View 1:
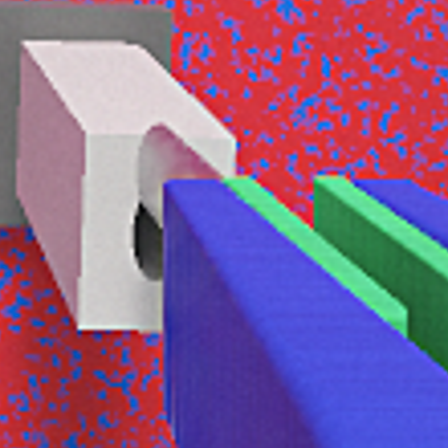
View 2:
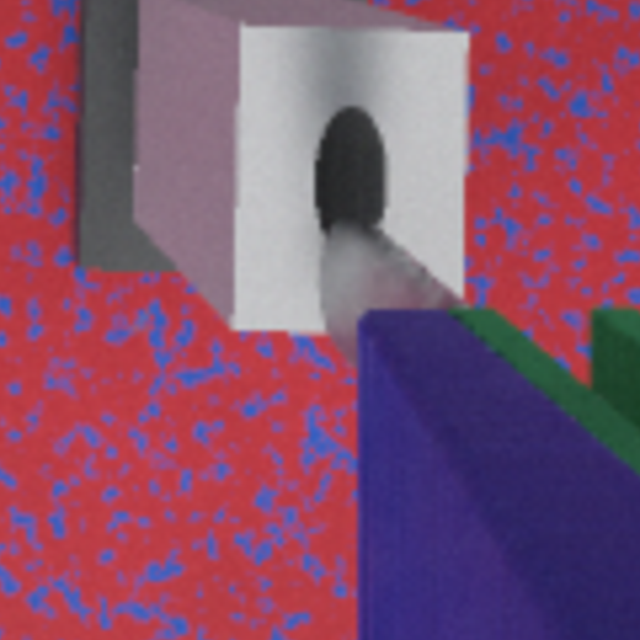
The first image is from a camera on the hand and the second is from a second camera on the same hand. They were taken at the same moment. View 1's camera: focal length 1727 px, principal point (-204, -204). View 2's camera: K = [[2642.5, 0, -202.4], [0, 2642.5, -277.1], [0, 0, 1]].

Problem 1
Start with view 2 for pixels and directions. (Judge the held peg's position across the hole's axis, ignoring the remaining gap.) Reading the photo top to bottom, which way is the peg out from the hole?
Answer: Toward the bottom
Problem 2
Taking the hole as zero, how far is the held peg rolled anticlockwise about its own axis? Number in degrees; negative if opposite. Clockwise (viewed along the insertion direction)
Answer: +2
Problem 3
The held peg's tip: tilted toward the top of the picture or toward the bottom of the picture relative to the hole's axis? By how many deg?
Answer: 2° up
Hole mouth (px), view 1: (156, 233)
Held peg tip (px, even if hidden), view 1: (158, 169)
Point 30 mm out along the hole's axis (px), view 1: (233, 343)
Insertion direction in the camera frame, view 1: [0.00, -0.04, 1.00]
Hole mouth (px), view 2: (350, 181)
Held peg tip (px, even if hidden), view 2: (352, 283)
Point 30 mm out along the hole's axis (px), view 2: (470, 254)
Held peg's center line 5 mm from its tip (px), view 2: (369, 300)
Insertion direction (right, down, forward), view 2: [0.00, 0.04, 1.00]
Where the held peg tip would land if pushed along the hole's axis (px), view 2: (351, 282)
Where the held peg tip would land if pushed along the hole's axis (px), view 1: (157, 168)
